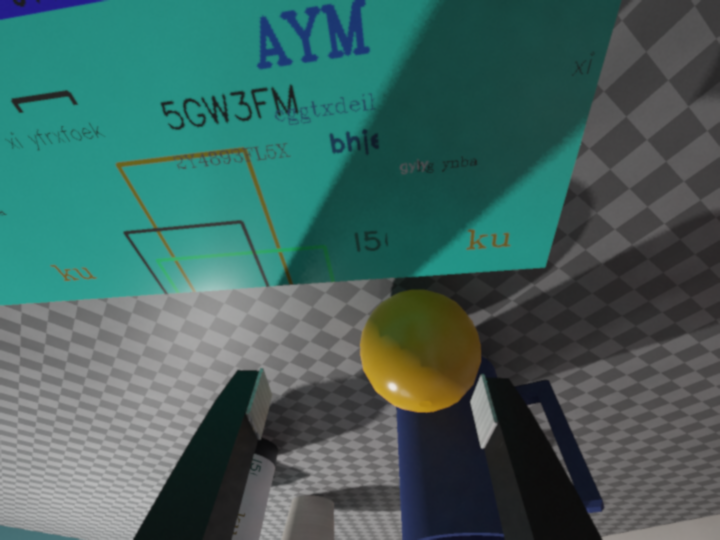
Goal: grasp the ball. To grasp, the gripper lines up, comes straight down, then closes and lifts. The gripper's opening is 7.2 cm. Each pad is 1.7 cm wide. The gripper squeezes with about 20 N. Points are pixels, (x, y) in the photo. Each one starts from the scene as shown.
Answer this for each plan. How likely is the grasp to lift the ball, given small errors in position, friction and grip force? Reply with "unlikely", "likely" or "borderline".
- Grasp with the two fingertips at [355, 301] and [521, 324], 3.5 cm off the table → unlikely
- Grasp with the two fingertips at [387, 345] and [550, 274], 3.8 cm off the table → unlikely
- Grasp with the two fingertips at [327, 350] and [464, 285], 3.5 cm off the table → unlikely
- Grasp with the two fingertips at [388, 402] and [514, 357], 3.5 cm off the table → borderline
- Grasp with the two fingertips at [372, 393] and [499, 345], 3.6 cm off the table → likely
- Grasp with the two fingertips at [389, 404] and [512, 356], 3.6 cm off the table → unlikely
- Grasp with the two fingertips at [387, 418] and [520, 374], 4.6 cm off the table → unlikely
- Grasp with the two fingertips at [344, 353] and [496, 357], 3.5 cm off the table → likely
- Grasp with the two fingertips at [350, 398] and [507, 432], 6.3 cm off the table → unlikely
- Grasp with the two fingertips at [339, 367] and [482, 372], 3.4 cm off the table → likely
